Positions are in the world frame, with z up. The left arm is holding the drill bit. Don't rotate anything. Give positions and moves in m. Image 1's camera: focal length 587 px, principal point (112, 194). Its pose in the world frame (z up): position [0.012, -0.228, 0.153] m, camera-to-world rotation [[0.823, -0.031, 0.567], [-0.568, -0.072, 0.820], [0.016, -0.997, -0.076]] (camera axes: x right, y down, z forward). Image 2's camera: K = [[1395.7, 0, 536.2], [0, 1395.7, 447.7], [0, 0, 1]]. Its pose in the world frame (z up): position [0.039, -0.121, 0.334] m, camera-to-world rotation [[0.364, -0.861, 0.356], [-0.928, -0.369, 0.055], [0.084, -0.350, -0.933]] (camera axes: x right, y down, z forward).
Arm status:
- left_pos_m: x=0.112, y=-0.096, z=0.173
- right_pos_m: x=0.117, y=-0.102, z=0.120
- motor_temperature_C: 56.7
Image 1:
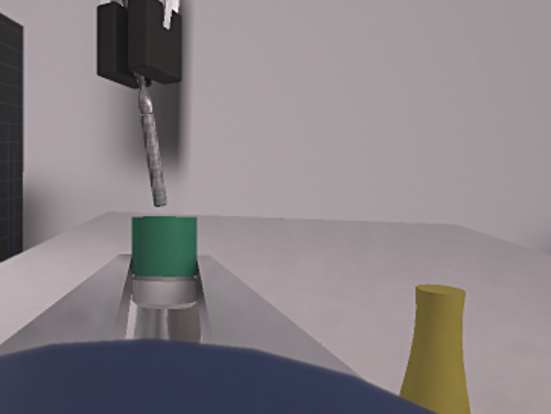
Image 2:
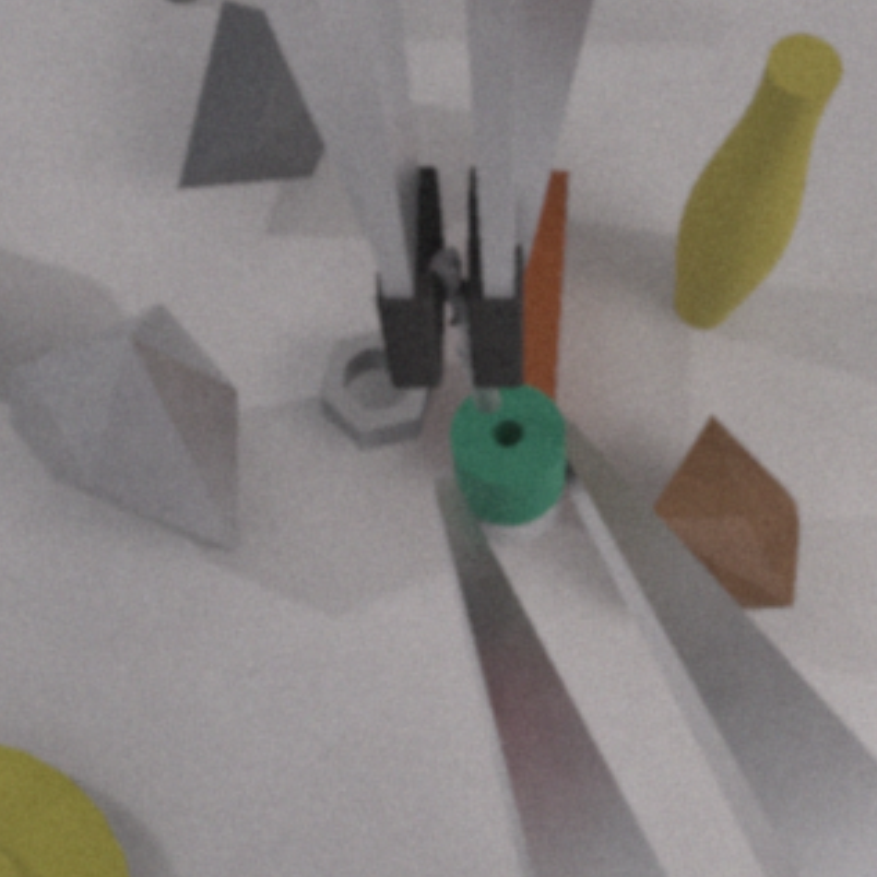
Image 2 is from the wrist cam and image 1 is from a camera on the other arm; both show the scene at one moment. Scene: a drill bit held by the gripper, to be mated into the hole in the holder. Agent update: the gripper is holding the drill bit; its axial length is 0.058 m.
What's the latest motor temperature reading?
56.7 C
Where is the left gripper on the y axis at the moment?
-0.096
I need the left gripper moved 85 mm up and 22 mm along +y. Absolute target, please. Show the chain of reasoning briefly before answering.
Now at x=0.112, y=-0.096, z=0.173
Move by x=0.000, y=0.022, z=0.085
x: 0.112 + 0.000 = 0.112
y: -0.096 + 0.022 = -0.074
z: 0.173 + 0.085 = 0.258
=> x=0.112, y=-0.074, z=0.258
